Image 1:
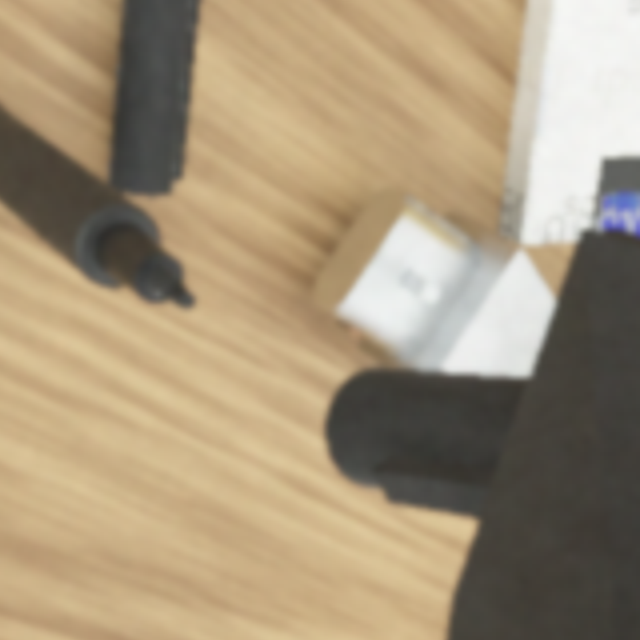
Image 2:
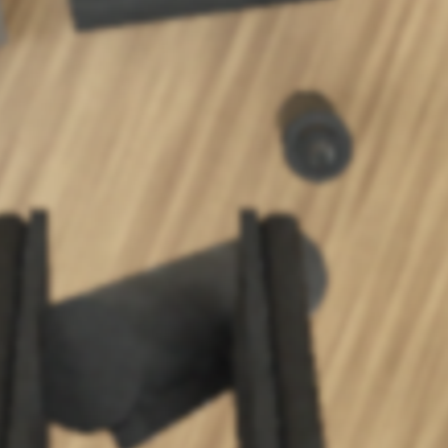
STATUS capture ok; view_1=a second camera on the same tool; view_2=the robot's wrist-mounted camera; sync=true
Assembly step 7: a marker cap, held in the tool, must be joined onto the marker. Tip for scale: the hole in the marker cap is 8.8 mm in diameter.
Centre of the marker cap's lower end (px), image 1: (374, 427)
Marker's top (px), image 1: (187, 301)
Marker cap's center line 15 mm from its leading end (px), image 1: (477, 439)
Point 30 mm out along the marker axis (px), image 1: (307, 396)
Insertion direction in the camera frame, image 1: [-0.58, -0.35, 0.73]
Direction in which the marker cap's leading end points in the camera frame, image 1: [-0.64, -0.03, 0.77]
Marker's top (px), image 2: (321, 158)
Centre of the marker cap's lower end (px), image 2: (282, 274)
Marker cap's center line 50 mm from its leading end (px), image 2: (87, 362)
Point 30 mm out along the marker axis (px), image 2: (329, 179)
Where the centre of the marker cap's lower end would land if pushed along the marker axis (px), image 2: (278, 214)
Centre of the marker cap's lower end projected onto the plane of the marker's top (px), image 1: (136, 243)
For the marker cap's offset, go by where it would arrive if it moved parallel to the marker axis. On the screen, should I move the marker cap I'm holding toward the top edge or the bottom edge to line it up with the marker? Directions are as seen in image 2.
top
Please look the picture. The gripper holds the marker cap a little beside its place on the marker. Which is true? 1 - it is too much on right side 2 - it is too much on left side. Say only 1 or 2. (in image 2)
2
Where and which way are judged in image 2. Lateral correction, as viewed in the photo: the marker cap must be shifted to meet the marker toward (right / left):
Right
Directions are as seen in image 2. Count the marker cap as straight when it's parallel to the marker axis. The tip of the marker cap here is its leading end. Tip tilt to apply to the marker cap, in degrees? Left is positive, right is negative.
+19°
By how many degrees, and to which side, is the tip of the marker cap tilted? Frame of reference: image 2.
19° to the right
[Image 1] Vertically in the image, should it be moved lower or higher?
Lower
